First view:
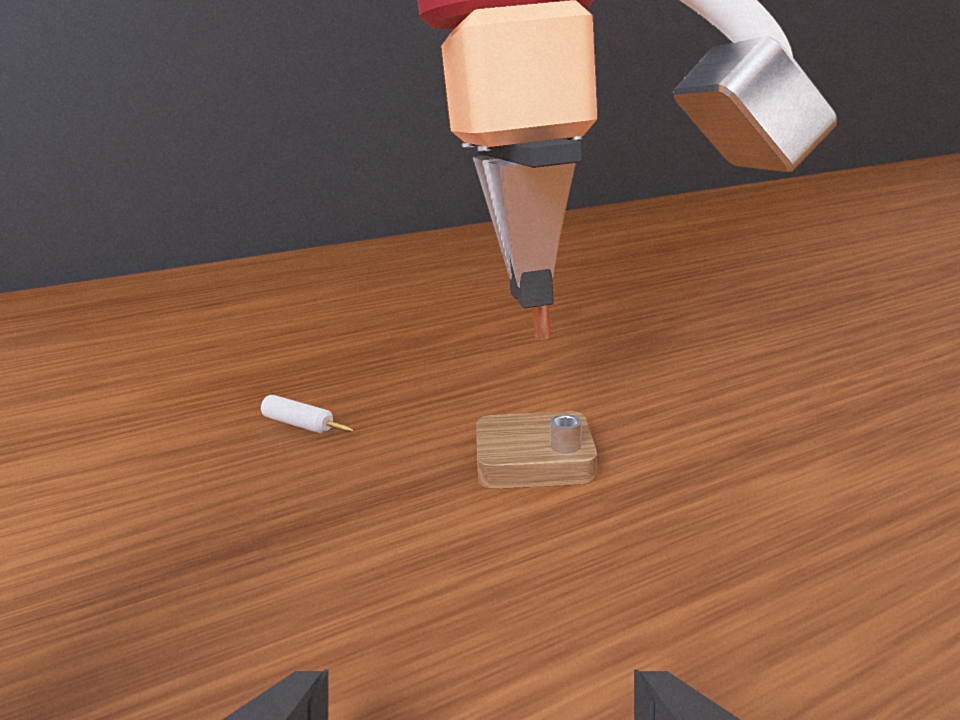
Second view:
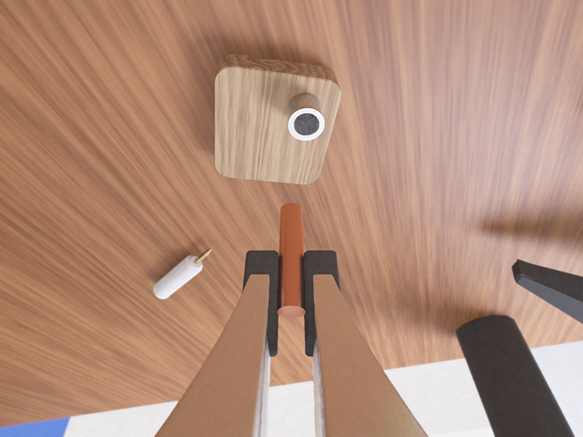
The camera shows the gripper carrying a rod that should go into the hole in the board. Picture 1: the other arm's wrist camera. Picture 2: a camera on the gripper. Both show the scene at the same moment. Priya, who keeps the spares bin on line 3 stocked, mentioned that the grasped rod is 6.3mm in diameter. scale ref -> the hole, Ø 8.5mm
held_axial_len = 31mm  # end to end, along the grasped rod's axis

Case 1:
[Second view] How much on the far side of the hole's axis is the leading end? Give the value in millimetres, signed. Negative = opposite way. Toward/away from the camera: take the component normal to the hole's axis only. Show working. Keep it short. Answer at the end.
The second view: leading end at (291, 210), hole at (306, 125)
The first view: leading end at (543, 337), hole at (565, 421)
Let g be the gap along the axis, d the offset away from the second view's camera, and s the offset to the right in the second view
s ≈ -7.0 mm
In the second view it looks 22.5 mm out along the axis: 0.52 g + 0.85 d + 0.05 s = 22.5
In the first view it looks 31.9 mm out along the axis: 0.89 g - 0.16 d - 0.42 s = 31.9
Solving: g = 33.7 mm, d = 6.3 mm
Final answer: 6.3
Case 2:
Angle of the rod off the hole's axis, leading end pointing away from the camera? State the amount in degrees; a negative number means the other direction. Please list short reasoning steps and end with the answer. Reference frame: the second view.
Leading end at (291, 210)
30 mm back along its center line: (291, 309)
If it were straight, that would be at (296, 305)
The difference has a component of 2.8 px farther from the camera
At about 2.24 px/mm, that's 2.8 / 2.24 = 1.2 mm
Its back end leans asin(1.2 / 30) = 2° that way, so its leading end points closer to the camera
Final answer: -2
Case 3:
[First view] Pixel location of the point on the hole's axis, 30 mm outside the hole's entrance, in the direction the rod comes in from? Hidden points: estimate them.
(564, 349)
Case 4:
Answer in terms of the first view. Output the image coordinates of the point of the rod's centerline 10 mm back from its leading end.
(541, 312)
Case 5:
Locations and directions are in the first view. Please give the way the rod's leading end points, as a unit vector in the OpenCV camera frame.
[0.10, 0.94, 0.34]
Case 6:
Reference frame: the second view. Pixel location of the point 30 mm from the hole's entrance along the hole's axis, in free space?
(314, 183)
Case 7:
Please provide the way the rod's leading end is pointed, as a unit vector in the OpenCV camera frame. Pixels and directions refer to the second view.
[0.00, -0.76, 0.65]
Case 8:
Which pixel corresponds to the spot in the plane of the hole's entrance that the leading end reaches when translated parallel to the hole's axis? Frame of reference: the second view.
(287, 142)
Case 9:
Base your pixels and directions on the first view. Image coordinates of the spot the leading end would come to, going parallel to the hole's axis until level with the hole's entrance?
(544, 416)
